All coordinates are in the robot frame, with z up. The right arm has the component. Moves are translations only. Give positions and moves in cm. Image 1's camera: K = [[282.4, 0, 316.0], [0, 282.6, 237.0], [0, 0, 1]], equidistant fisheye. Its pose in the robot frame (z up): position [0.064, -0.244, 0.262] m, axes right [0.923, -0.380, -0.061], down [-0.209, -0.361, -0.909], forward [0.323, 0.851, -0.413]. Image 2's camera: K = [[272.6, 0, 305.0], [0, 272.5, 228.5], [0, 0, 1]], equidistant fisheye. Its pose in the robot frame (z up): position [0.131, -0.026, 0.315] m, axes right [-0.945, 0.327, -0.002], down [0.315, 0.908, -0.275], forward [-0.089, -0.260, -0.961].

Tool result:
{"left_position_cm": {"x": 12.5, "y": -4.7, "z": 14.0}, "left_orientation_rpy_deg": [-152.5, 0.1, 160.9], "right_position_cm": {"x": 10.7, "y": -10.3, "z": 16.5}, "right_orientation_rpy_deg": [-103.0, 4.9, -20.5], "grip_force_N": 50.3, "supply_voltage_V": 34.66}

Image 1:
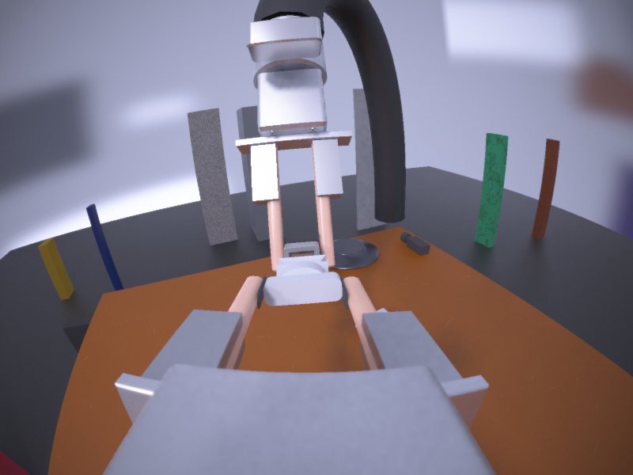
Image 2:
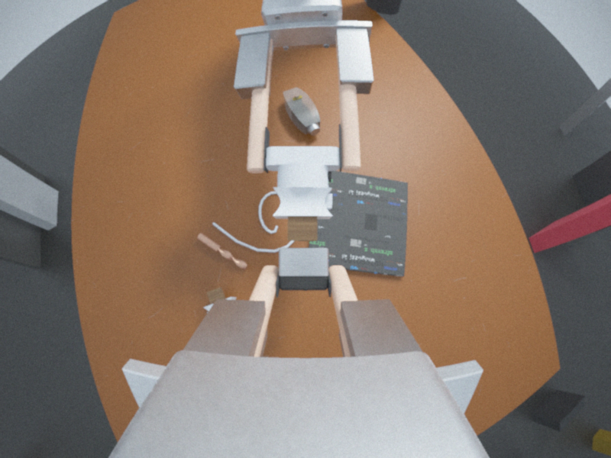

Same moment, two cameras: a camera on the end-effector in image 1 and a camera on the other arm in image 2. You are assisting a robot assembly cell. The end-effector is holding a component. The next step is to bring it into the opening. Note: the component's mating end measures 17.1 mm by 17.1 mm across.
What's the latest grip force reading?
50.3 N
